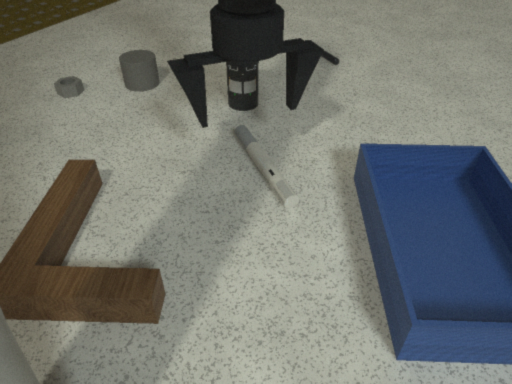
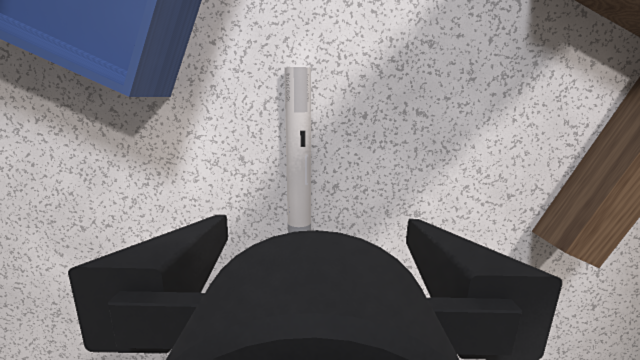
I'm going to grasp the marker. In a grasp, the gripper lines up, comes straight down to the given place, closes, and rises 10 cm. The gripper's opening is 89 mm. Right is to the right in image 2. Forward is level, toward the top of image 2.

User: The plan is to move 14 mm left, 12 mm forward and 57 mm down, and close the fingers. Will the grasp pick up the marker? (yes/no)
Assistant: yes

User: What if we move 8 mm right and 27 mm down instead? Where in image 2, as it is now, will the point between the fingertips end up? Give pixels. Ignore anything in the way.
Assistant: (331, 209)

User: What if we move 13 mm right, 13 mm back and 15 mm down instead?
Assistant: (341, 238)

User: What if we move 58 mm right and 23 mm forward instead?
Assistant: (439, 184)
